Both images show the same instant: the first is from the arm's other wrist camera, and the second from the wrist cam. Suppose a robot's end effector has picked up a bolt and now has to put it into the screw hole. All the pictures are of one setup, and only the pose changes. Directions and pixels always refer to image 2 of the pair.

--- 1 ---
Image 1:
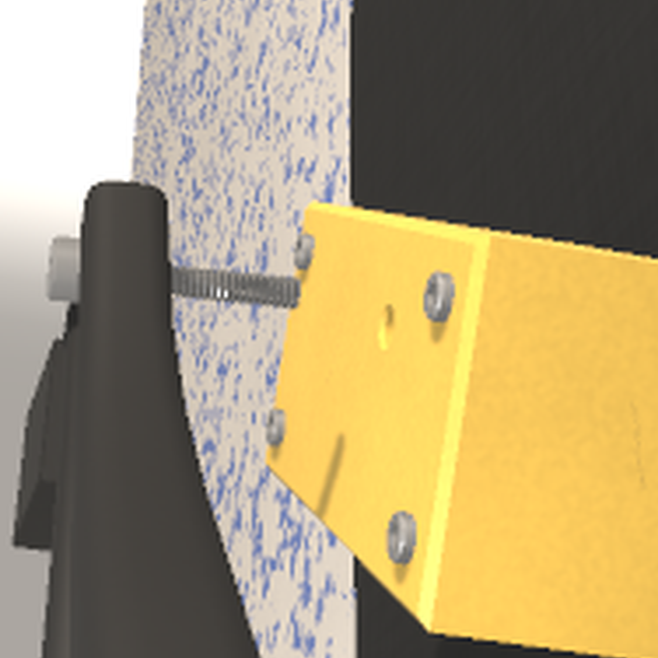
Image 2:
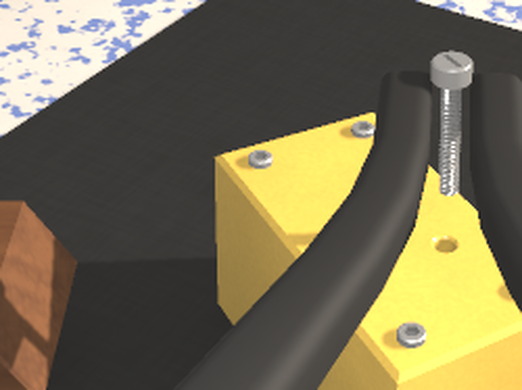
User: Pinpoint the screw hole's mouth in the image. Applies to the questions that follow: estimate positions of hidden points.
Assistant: [445, 244]
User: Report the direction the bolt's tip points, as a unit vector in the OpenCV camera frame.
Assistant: [-0.02, 0.86, 0.51]

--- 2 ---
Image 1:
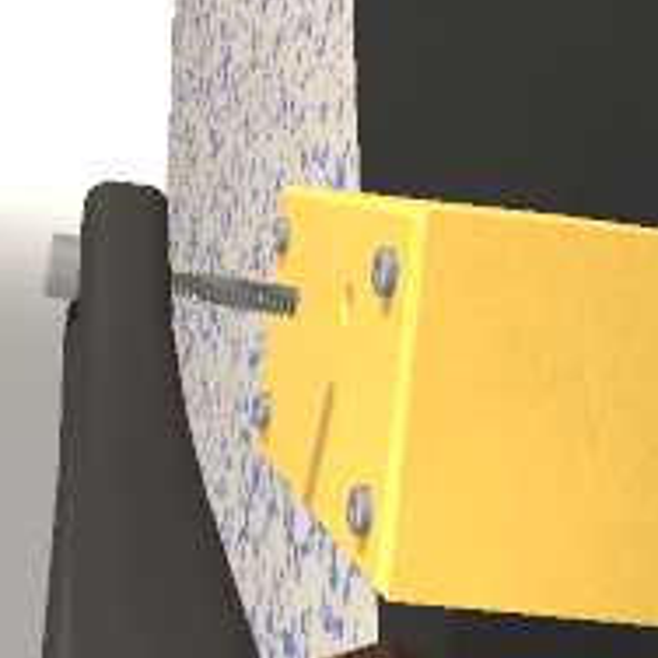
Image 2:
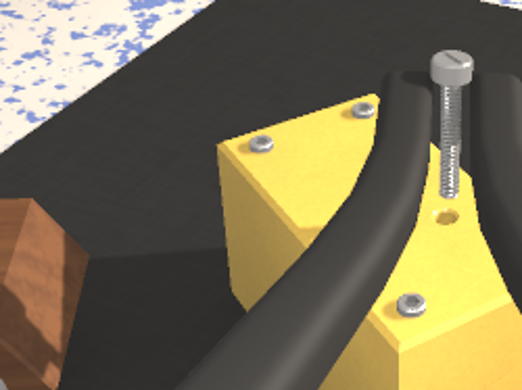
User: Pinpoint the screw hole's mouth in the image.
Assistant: [445, 216]
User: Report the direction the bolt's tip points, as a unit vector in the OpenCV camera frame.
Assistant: [-0.02, 0.89, 0.45]

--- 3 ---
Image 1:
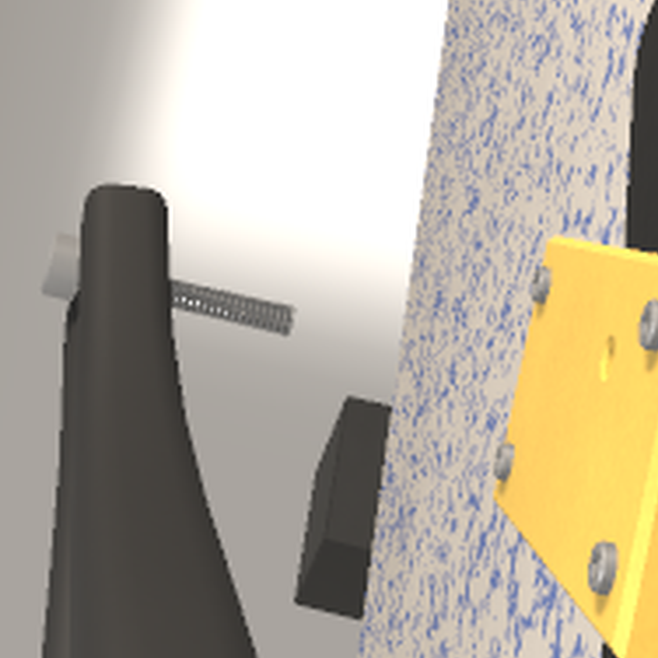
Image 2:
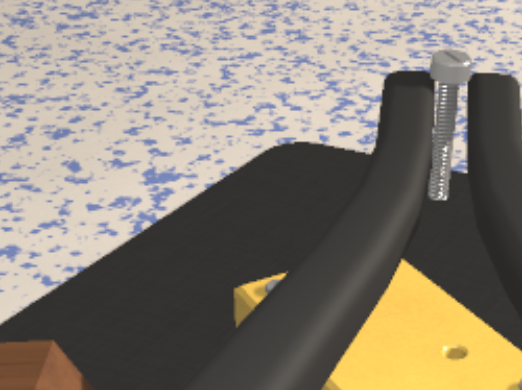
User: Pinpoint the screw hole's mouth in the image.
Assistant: [455, 351]
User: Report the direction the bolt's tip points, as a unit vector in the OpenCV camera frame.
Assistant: [-0.09, 0.91, 0.40]

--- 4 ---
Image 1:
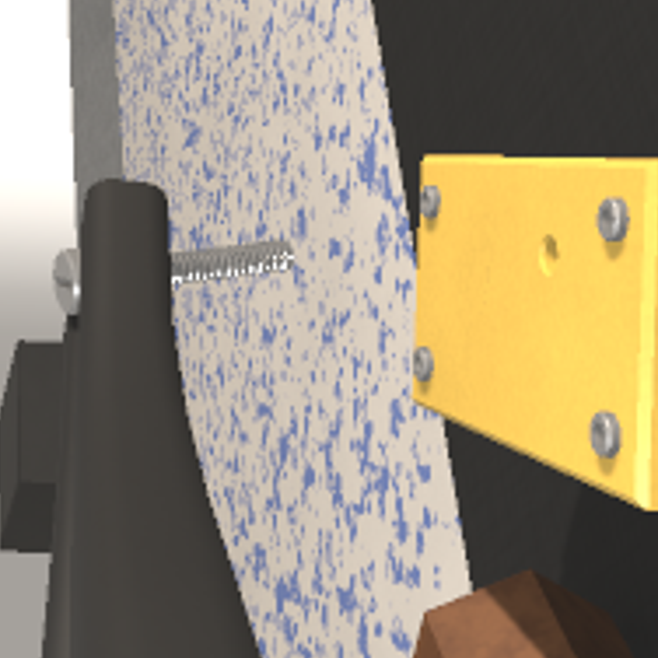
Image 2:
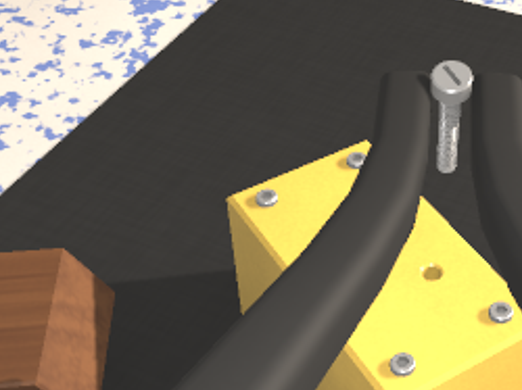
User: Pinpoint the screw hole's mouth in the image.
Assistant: [431, 272]
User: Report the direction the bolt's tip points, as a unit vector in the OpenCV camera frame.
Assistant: [-0.04, 0.62, 0.79]

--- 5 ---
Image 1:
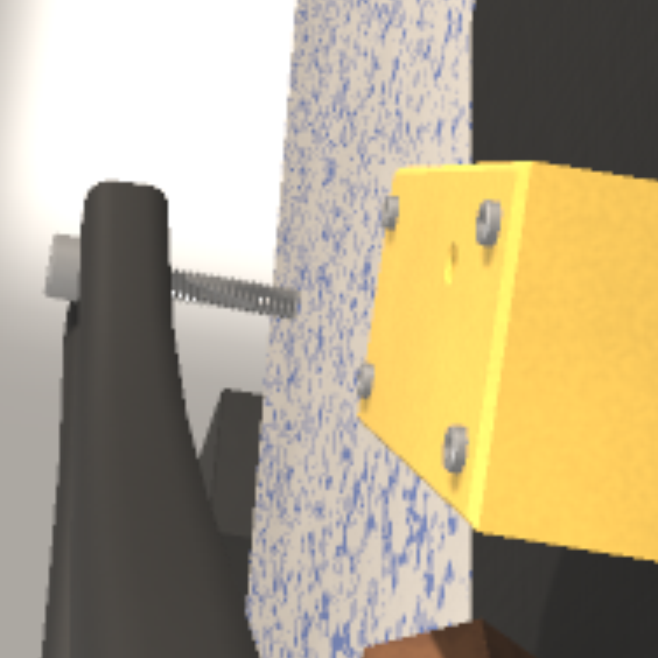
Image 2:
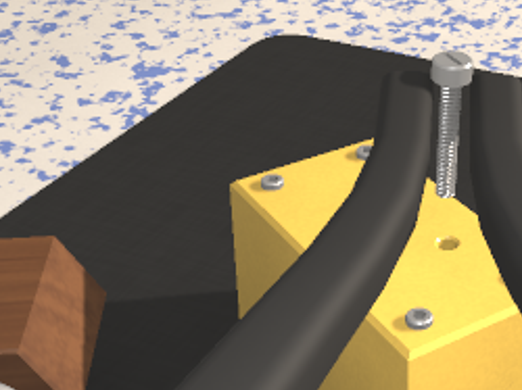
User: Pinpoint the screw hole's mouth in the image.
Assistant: [447, 242]
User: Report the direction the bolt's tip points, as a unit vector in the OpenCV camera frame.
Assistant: [-0.05, 0.88, 0.47]
